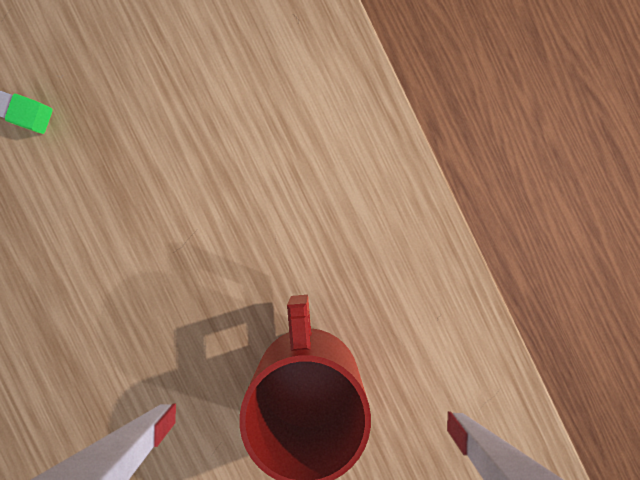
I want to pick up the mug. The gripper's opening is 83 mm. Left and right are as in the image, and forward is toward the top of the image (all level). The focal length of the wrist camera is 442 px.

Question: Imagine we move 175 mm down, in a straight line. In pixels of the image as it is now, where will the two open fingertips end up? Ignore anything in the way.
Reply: (255, 313) and (373, 317)

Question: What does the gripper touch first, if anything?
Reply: Nothing

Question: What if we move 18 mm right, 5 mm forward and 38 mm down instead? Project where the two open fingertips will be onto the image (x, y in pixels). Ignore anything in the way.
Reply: (252, 362) and (464, 368)

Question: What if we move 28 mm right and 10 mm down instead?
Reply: (270, 401) and (522, 408)

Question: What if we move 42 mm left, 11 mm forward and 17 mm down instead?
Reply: (69, 363) and (311, 370)

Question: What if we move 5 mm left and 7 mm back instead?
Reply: (158, 436) and (429, 444)

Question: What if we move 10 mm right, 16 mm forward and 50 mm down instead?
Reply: (238, 328) and (436, 333)

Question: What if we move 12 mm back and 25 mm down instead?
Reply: (198, 417) and (426, 423)

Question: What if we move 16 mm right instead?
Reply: (227, 413) and (498, 420)
